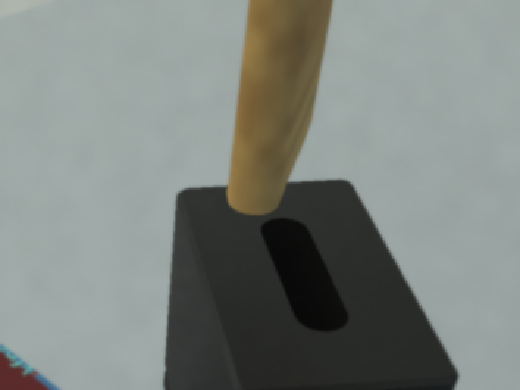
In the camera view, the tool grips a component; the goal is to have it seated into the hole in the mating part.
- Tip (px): (270, 162)
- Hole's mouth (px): (302, 270)
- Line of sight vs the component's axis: 61°
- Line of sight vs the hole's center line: 55°
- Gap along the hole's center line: 0.0100 m
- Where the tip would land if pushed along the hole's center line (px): (252, 282)

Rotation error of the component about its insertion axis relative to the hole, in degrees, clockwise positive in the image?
+26

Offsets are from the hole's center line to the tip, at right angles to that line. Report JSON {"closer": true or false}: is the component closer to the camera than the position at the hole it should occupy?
{"closer": true}

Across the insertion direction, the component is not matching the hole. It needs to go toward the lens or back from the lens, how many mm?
Back from the lens, 2.4 mm.

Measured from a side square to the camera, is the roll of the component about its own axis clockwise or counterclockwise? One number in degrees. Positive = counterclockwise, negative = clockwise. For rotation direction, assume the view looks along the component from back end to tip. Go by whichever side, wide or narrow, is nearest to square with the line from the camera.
-8
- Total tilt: 0°
